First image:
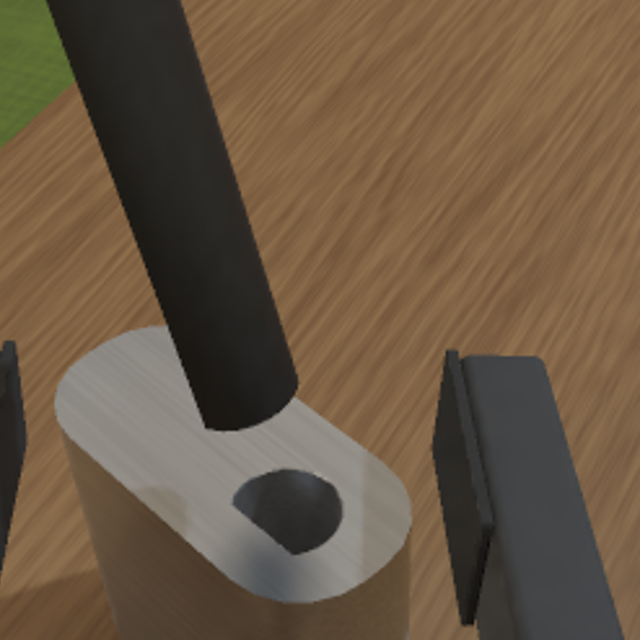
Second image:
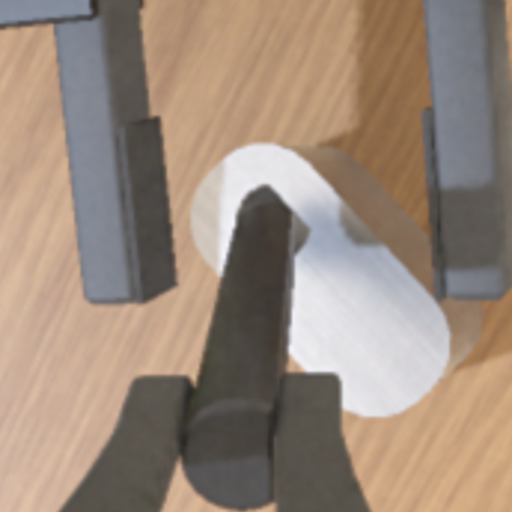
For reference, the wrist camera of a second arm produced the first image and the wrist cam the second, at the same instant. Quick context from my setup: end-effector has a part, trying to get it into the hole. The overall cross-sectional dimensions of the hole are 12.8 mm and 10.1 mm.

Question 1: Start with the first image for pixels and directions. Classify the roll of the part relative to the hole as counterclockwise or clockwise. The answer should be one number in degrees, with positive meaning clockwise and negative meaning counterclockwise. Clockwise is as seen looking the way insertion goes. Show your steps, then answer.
Across its leading end, its midline runs from (205, 406) to (282, 392)
Matched to the hole, that would run from (213, 420) to (273, 379)
So it's rolled about 43° clockwise
Answer: 43
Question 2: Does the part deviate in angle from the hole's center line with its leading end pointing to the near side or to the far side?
Near side
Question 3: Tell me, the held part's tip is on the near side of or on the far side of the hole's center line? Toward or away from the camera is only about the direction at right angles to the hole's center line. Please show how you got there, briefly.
The first image: leading end at (243, 399), hole at (286, 510)
The second image: leading end at (271, 241), hole at (273, 222)
Let g be the gap along the axis, d the offset away from the first image's camera, and s the offset to the right in the first image
s ≈ -3.3 mm
In the first image it looks 12.2 mm out along the axis: 0.63 g + 0.77 d + 0.01 s = 12.2
In the second image it looks 2.9 mm across the axis (down is positive): 1.0 d - 0.04 s = 2.9
Solving: g = 16.0 mm, d = 2.8 mm
Answer: Far side
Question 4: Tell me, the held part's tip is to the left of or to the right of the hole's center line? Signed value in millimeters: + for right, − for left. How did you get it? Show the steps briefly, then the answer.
Leading end at (243, 399), hole at (286, 510)
Gap along the axis ≈ 16.0 mm
Pushed straight in, it lands at (255, 495)
Its miss has a component of 29.1 px left
Scale that way ≈ 8.71 px/mm
Offset = 29.1 / 8.71 = 3.3 mm
Answer: -3.3
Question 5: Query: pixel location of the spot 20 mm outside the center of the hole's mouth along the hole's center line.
(274, 387)
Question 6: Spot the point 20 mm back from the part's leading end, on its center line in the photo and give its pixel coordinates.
(187, 235)
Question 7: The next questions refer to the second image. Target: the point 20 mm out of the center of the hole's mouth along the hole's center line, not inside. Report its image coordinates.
(241, 226)
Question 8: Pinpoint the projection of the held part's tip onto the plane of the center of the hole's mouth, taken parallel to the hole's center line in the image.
(294, 236)
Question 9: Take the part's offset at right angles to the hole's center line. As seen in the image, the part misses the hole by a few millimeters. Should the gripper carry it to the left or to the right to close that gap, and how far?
To the left, 3.6 mm
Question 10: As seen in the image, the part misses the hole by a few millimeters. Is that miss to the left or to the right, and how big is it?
To the right, 3.6 mm
